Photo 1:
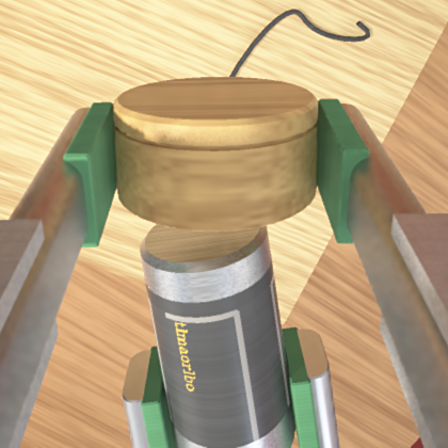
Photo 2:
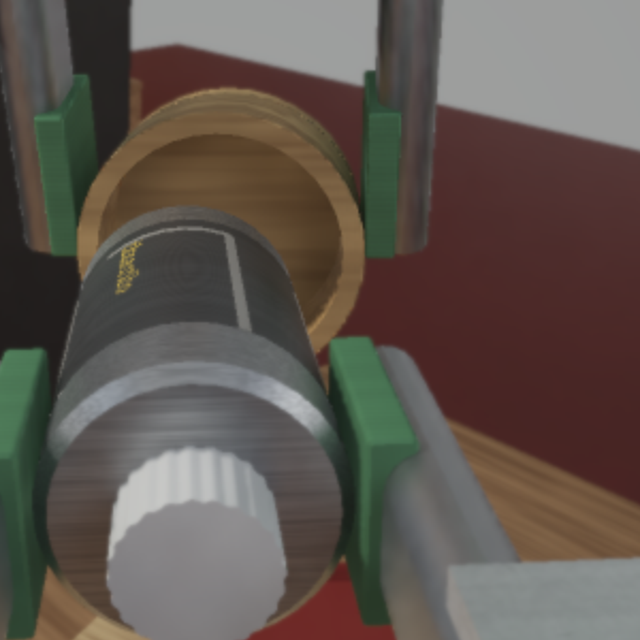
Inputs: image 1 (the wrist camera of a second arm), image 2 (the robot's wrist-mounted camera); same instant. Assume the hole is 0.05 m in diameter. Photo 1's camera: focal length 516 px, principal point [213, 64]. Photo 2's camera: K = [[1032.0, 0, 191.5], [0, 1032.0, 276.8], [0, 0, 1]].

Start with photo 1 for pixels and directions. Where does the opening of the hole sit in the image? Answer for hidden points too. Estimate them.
[216, 185]
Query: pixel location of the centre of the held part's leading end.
[202, 230]
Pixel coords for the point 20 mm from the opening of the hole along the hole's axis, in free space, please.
[217, 247]
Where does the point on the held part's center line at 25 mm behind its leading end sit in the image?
[214, 303]
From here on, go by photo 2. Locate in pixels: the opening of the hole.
[218, 255]
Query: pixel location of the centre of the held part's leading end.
[186, 305]
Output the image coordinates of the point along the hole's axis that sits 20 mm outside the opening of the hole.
[208, 290]
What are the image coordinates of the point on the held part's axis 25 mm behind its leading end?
[188, 359]
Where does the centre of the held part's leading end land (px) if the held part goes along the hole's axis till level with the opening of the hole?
[196, 275]
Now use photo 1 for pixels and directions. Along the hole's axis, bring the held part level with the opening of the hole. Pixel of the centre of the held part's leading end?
[201, 180]
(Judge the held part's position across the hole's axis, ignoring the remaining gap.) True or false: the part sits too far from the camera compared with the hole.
True
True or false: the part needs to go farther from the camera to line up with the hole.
False
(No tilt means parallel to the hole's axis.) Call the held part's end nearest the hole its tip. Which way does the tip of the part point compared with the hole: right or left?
Left
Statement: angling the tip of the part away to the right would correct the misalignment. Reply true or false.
true
